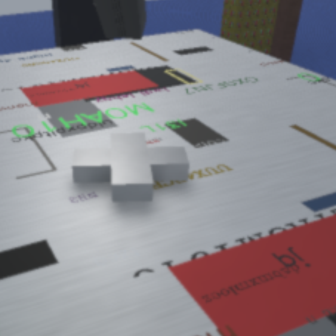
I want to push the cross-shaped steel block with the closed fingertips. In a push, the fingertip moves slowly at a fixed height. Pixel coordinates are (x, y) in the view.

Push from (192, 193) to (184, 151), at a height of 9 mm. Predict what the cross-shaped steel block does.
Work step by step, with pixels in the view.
In the view, it goes mostly up.
The center of mass is at (129, 164).
The push's line passes right of the center of mass.
Pushing up, right of the center of mass, turns it counterclockwise.
Answer: It slides, and turns counterclockwise by about 40° (seen from above).
